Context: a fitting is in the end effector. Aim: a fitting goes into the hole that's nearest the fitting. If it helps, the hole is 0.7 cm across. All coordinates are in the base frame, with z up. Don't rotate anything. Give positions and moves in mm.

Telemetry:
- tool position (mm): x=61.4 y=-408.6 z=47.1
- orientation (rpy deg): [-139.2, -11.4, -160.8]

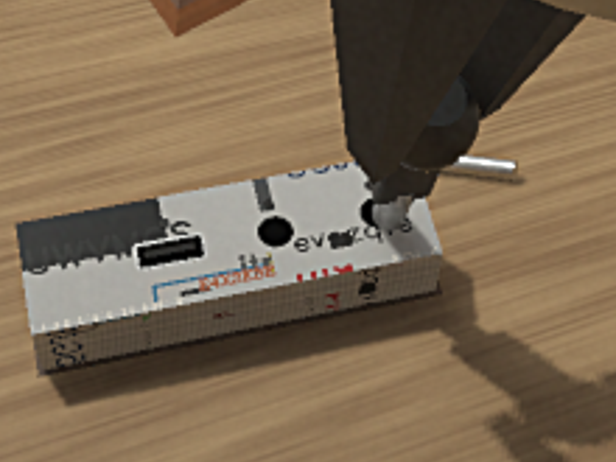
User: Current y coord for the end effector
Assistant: -408.6
